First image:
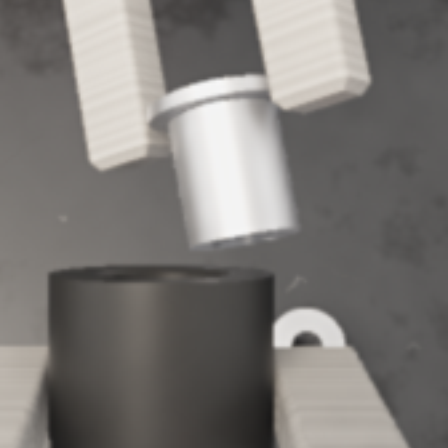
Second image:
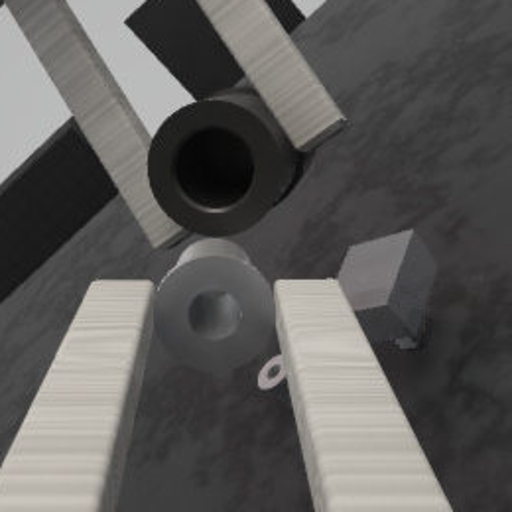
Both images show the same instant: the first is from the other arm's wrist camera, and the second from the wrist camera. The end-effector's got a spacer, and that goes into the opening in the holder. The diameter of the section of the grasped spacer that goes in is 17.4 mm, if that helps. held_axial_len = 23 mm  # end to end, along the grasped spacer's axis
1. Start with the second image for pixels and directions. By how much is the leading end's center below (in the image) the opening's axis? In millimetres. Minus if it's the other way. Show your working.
Leading end at x=214, y=275, opening at x=212, y=169
Gap along the axis ≈ 3.6 mm
Pushed straight in, it lands at x=218, y=271
Its miss has a component of 101.2 px toward the bottom of the picture
Scale that way ≈ 4.39 px/mm
Offset = 101.2 / 4.39 = 23.1 mm
Final answer: 23.1
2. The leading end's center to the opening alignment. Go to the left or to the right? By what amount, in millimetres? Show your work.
Leading end at x=214, y=275, opening at x=212, y=169
Gap along the axis ≈ 3.6 mm
Pushed straight in, it lands at x=218, y=271
Its miss has a component of 5.6 px to the right
Scale that way ≈ 4.39 px/mm
Offset = 5.6 / 4.39 = 1.3 mm
Final answer: left, 1.3 mm
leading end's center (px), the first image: x=244, y=239
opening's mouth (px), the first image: x=161, y=272
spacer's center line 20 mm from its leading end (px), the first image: x=222, y=115
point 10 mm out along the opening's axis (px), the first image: x=161, y=199
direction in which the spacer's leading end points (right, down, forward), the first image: [0.17, 0.98, -0.14]
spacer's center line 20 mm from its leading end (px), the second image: x=214, y=309
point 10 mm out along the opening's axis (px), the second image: x=201, y=176
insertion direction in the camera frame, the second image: [0.26, -0.19, 0.95]
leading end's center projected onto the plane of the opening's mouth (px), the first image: x=244, y=262
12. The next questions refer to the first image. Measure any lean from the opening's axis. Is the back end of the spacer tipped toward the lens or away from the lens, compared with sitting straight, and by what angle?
Away from the lens, 9°
